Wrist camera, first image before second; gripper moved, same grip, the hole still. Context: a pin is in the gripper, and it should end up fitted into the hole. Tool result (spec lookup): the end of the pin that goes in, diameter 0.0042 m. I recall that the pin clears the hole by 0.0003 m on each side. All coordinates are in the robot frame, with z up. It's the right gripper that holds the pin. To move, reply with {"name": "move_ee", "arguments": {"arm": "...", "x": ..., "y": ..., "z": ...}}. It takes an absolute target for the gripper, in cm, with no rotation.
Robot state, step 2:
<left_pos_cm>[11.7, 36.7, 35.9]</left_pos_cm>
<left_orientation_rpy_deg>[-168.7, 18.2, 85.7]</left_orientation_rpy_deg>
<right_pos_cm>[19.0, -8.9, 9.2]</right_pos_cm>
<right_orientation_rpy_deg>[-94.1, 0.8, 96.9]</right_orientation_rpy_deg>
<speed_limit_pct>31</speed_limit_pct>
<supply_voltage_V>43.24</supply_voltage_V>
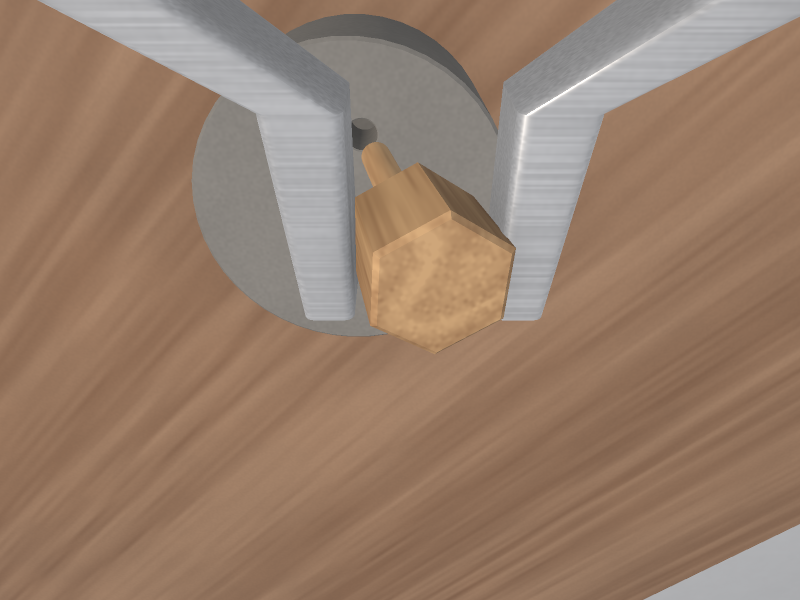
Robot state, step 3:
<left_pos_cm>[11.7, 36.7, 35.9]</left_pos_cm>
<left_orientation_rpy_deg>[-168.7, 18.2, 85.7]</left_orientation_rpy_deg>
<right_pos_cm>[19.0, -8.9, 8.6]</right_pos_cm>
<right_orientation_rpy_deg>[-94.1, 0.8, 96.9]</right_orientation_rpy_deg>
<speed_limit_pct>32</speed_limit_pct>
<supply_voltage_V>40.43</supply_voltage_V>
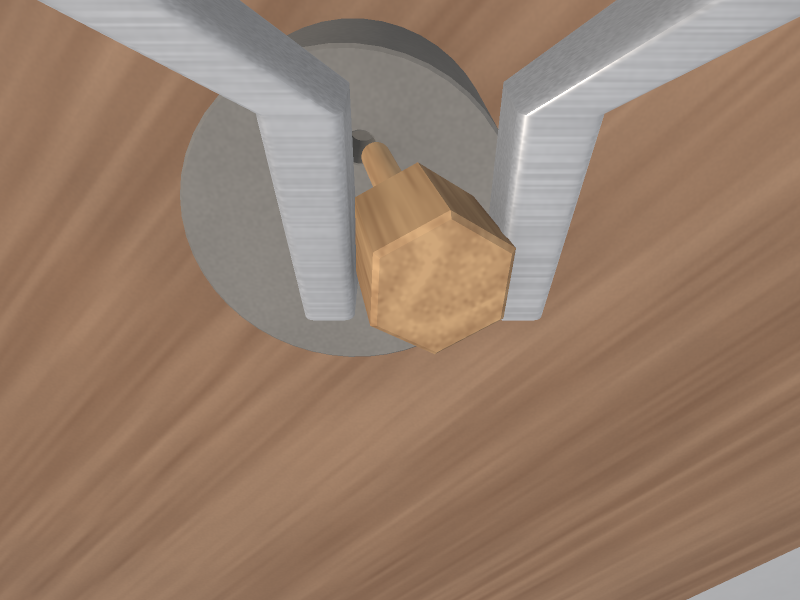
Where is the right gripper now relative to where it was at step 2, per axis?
[0.0, 0.0, -0.6]
